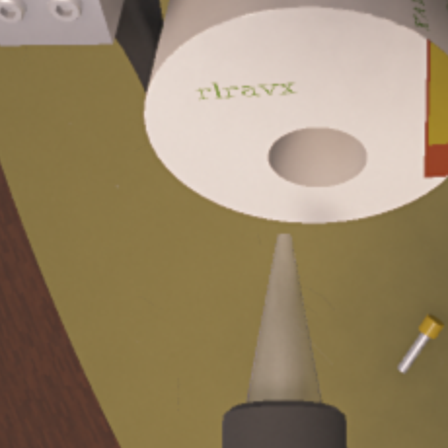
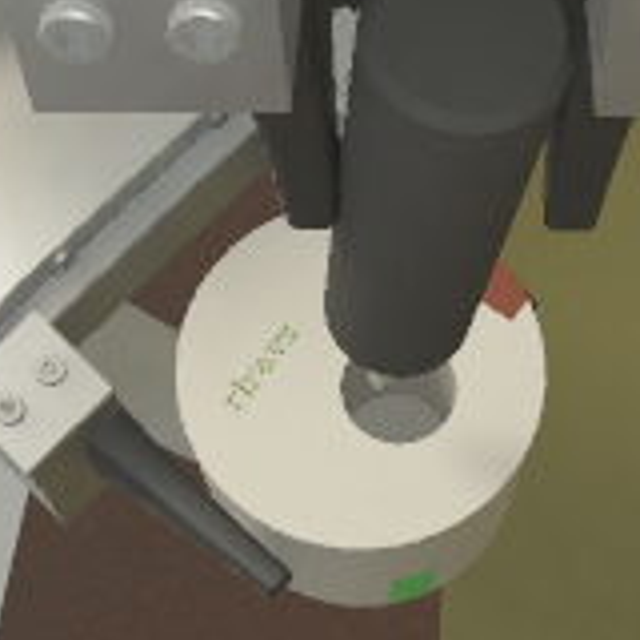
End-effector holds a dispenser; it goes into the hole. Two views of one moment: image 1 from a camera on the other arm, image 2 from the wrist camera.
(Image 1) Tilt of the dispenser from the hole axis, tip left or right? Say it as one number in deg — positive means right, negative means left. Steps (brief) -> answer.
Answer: Tip at [284, 236]
30 mm back along its center line: [284, 431]
If it were straight, that would be at [277, 427]
The difference has a component of 6.4 px right
At about 7.56 px/mm, that's 6.4 / 7.56 = 0.8 mm
Its tail end leans asin(0.8 / 30) = 2° that way, so its tip points left
=> -2
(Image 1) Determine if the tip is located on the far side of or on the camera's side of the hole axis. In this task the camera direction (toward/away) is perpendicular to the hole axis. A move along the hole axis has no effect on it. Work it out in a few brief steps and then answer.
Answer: Image 1: tip at [284, 236], hole at [317, 159]
Image 2: tip at [379, 382], hole at [398, 387]
Let g be the gap along the axis, d the offset away from image 1's camera, and s the offset to the right in image 1
s ≈ -5.0 mm
In image 1 it looks 11.9 mm out along the axis: 0.8 g + 0.6 d + 0.02 s = 11.9
In image 2 it looks 0.6 mm out along the axis: 0.32 g - 0.61 d + 0.72 s = 0.6
Solving: g = 14.5 mm, d = 0.7 mm
=> far side
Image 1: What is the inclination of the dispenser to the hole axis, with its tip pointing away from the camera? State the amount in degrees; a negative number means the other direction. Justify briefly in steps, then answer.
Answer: If it were straight, the dispenser would be seen about 59° from end-on
It's seen about 64° from end-on
Its tail end leans 64 - 59 = 5° away from the camera, so its tip points towards the camera
=> -5
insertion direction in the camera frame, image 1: [0.01, -0.72, 0.69]
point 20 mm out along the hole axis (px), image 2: [401, 336]
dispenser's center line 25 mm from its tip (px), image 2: [396, 315]
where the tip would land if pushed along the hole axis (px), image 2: [378, 416]
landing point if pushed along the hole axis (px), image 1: [287, 161]
